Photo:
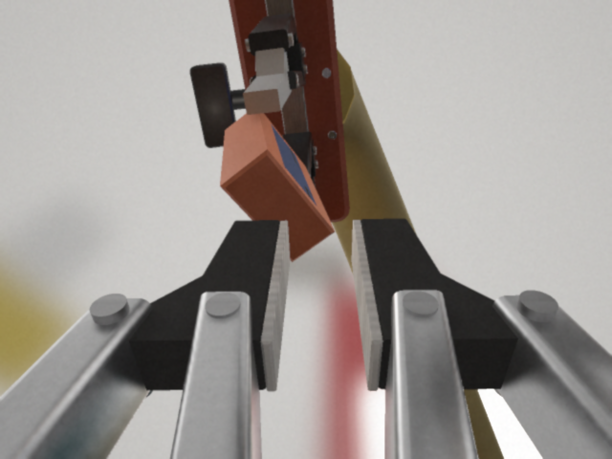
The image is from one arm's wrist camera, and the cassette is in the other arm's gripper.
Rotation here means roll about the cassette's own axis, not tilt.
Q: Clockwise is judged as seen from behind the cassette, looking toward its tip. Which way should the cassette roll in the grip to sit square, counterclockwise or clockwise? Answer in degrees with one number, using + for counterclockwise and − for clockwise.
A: 29
